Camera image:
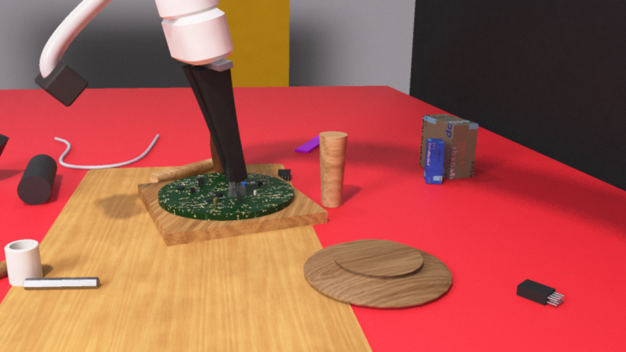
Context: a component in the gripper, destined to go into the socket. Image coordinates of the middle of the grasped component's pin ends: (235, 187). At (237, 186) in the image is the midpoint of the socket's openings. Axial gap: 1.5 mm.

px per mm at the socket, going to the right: 1.0
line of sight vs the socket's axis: 72.4°
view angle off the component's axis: 70.2°
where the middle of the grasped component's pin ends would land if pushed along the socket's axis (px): (235, 188)
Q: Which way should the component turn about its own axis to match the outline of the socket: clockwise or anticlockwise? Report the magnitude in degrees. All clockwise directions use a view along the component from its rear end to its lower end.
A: Unclear from this view: probably between 38.0° clockwise and 0.0°. A closer look or another angle would help.
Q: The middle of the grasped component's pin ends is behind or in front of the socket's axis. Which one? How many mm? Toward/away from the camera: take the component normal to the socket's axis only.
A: Unclear from this view: probably between 9.0 mm in front and 6.0 mm behind. A closer look or another angle would help.
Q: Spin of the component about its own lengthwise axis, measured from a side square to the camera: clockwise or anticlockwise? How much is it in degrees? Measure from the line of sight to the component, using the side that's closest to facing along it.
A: Can't tell exactly from this view: probably between 14.0° anticlockwise and 53.0° anticlockwise. I'd look again from closer, or from another side.
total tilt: 2.3°
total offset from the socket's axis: 6.7 mm
